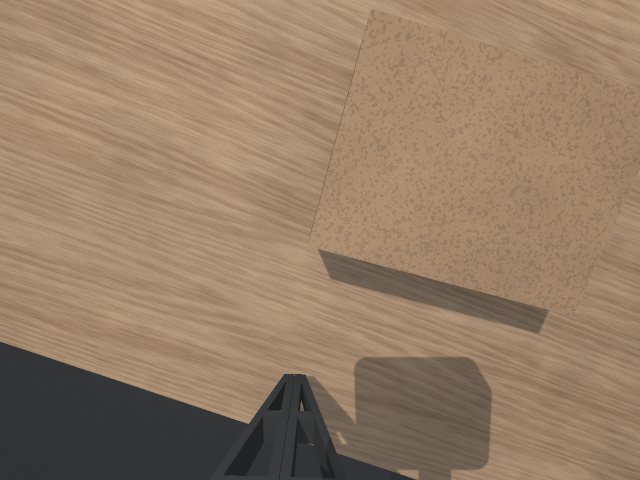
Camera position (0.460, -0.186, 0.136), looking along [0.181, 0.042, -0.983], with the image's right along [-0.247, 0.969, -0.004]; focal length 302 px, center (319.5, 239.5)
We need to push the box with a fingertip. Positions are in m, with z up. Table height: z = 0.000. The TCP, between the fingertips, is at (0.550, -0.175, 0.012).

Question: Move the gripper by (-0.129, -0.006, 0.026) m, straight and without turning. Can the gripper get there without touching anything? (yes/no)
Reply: no
